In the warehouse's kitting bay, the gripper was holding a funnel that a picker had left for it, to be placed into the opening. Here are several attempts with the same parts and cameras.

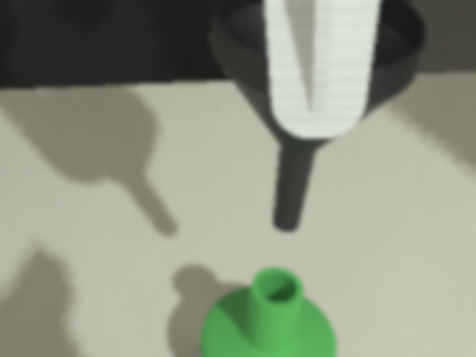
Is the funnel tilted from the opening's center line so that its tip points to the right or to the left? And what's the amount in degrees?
0 degrees

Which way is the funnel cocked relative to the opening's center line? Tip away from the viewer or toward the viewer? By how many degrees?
0 degrees
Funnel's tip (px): [285, 222]
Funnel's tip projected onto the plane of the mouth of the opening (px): [277, 272]
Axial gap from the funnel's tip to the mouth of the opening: 24 mm

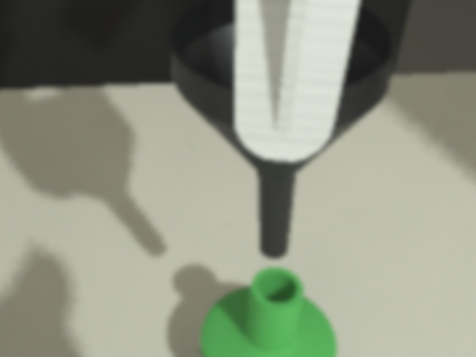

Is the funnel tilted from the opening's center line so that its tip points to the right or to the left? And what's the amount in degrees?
Right, 5 degrees
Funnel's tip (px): [273, 248]
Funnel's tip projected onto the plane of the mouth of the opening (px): [266, 296]
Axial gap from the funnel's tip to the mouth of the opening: 23 mm

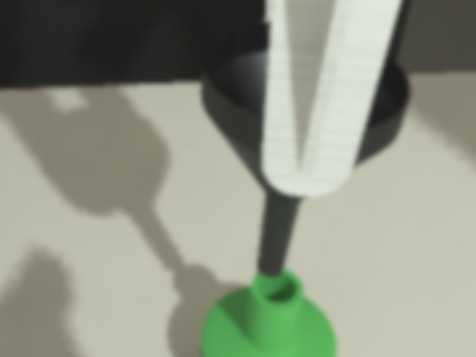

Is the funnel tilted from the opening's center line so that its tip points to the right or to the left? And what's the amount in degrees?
Left, 1 degree

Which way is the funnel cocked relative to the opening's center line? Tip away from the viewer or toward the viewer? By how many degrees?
Toward, 2 degrees
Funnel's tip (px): [269, 267]
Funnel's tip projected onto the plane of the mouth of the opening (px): [267, 286]
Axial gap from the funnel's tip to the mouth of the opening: 10 mm
